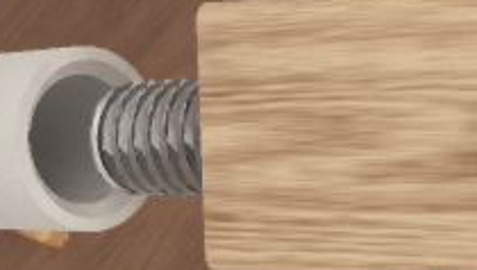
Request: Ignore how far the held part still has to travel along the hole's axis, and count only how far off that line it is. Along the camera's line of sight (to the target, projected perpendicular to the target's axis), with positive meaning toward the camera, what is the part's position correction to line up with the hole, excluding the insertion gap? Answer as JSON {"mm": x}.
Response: {"mm": 5.0}
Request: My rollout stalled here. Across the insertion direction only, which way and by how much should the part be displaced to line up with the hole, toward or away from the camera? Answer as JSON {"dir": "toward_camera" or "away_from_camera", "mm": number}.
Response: {"dir": "toward_camera", "mm": 5.0}
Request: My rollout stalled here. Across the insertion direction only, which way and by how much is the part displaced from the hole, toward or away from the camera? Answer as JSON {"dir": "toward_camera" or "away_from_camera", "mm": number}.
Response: {"dir": "away_from_camera", "mm": 5.0}
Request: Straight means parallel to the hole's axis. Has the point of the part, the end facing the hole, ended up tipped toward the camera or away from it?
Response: Toward the camera
